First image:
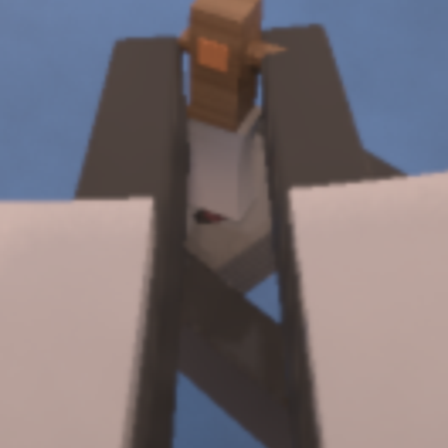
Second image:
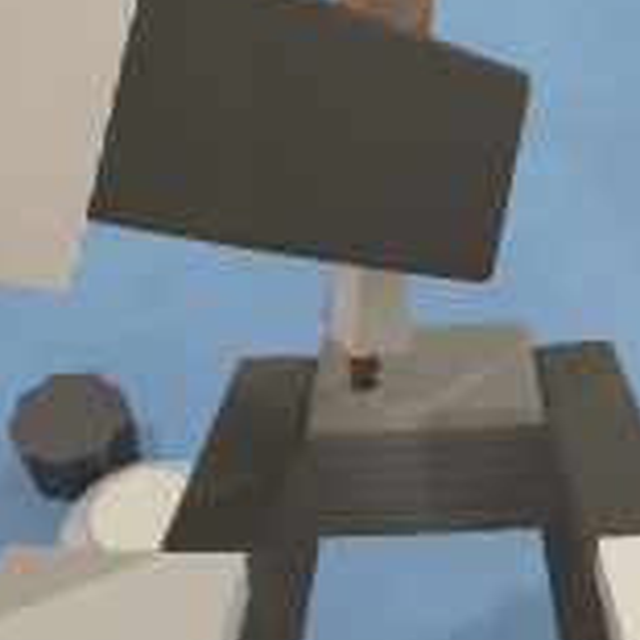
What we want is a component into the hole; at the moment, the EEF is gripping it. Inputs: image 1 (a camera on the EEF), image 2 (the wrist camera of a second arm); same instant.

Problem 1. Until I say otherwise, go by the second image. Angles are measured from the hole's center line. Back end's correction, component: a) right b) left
b
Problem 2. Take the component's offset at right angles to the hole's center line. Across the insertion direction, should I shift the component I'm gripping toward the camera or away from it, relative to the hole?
I should shift it away from the camera.
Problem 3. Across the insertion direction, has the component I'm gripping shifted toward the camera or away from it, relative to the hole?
It has shifted toward the camera.
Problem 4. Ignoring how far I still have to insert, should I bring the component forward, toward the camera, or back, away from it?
I should bring it back.
